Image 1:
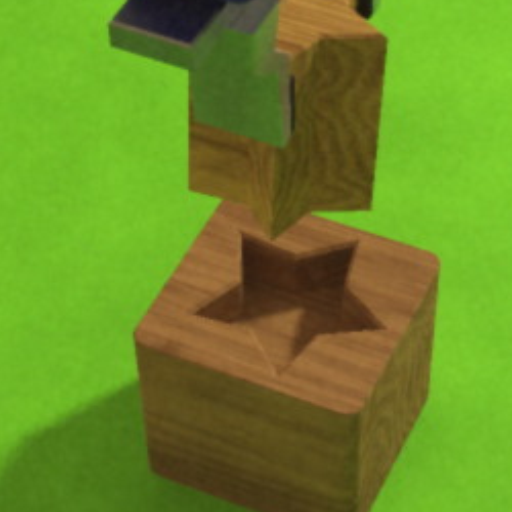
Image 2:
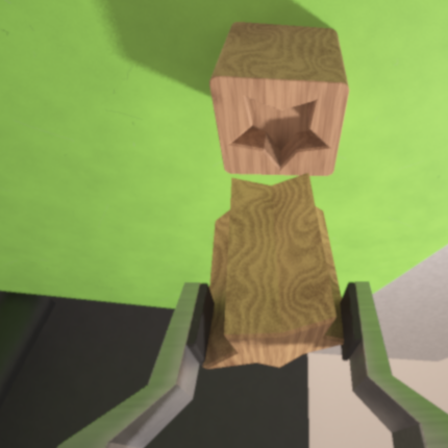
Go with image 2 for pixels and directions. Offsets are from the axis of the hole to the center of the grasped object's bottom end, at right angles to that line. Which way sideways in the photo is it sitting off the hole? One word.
left

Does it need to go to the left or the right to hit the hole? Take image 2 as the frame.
right

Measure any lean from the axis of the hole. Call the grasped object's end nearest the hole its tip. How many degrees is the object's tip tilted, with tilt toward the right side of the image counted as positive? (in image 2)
-7°

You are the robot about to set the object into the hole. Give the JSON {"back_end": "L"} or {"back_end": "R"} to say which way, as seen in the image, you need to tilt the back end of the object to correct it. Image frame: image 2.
{"back_end": "L"}

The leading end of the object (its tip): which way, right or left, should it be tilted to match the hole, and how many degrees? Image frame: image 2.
Right, 7°
